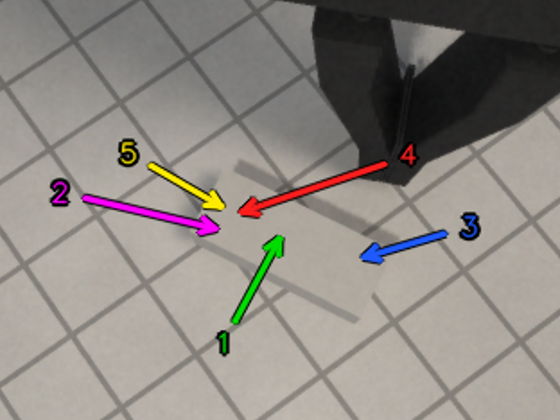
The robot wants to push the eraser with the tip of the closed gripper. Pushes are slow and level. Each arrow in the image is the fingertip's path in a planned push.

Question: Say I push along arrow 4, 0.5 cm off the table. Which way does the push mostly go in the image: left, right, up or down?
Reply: left

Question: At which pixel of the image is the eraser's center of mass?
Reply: (290, 246)

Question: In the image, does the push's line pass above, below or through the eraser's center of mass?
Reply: Above it

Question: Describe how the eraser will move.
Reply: It slides, and turns counterclockwise by about 25° (seen from above).
